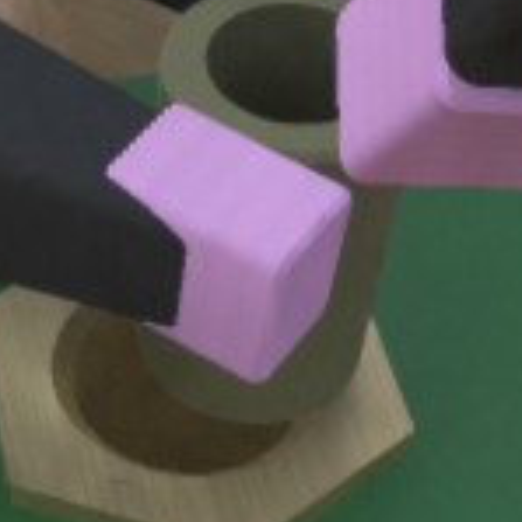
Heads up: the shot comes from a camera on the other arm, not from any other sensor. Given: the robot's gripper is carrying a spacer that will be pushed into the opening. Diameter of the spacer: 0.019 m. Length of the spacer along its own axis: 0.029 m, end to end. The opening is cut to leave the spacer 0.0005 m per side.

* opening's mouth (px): [189, 368]
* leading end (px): [249, 334]
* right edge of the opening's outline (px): [306, 382]
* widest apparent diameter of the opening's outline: 234 px
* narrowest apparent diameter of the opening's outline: 175 px
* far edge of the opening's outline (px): [200, 284]
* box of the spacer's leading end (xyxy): [137, 251, 361, 423]
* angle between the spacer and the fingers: 89°
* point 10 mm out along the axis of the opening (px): [198, 284]
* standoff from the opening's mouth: 2.3 mm
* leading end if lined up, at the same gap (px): [190, 349]
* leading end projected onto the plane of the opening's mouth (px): [246, 353]
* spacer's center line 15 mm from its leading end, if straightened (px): [268, 201]
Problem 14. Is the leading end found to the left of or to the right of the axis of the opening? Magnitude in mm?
4.7 mm right
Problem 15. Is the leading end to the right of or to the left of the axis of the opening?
right
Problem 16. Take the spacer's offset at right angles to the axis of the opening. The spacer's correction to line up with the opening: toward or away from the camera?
Toward
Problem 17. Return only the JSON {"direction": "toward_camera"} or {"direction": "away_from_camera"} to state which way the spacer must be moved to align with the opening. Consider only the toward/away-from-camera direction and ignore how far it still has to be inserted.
{"direction": "toward_camera"}
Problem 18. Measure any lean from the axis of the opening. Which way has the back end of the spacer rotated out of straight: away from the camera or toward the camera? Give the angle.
Toward the camera, 2°
